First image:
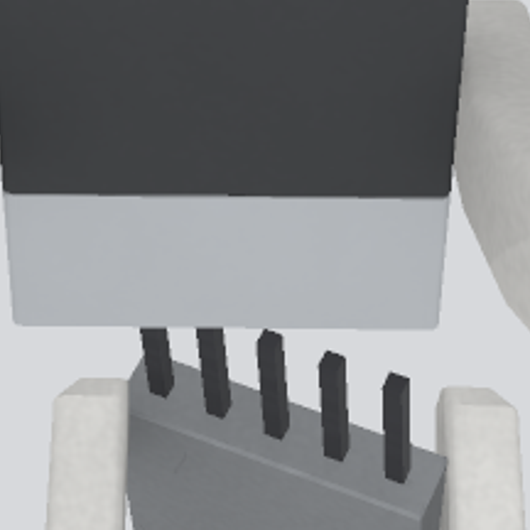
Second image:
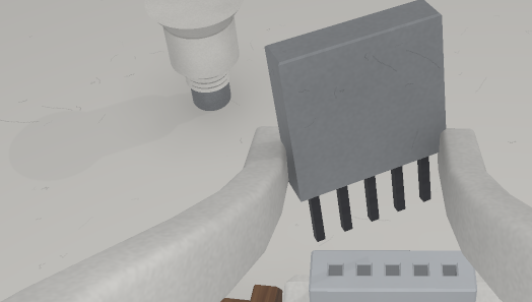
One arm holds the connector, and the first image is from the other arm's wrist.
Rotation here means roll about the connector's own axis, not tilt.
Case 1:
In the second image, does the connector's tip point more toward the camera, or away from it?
away

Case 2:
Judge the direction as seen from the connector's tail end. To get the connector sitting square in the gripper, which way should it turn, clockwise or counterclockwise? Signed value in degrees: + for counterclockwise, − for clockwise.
-25

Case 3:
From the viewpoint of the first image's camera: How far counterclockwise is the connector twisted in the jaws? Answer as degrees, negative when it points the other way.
-25
